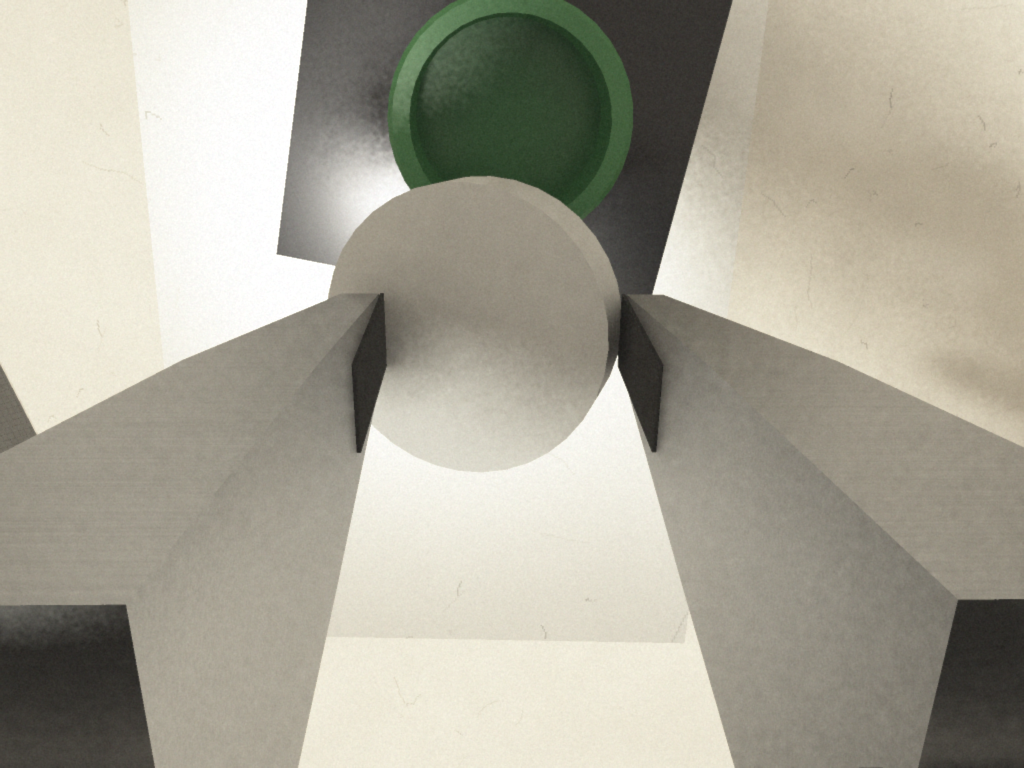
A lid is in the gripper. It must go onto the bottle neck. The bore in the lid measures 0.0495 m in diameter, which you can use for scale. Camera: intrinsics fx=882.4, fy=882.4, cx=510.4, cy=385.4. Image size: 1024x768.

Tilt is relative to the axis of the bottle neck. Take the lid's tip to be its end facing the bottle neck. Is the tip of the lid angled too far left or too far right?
Too far right
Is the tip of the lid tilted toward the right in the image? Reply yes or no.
yes
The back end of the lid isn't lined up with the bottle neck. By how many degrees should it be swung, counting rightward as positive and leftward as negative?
+18°
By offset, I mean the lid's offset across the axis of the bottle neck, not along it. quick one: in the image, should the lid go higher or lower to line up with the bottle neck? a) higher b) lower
a
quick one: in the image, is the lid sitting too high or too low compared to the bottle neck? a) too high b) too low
b
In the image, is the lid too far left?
Yes
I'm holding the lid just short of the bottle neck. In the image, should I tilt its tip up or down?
Up
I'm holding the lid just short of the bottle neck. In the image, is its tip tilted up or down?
Down
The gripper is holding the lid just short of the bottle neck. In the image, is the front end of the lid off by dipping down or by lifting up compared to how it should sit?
down
